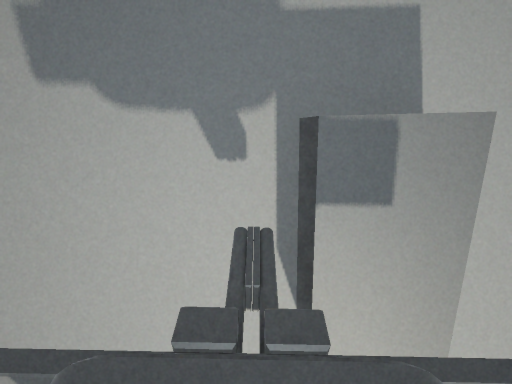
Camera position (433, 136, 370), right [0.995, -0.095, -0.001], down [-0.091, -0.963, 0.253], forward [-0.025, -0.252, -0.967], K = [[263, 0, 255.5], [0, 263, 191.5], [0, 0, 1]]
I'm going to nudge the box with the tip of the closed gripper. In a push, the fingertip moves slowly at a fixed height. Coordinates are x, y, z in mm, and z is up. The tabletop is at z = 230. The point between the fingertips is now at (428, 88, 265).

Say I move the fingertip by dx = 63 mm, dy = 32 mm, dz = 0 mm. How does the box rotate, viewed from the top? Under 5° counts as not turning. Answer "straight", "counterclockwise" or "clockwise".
clockwise

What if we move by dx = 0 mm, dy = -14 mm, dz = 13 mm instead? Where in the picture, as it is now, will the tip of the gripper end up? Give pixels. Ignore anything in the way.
(256, 285)
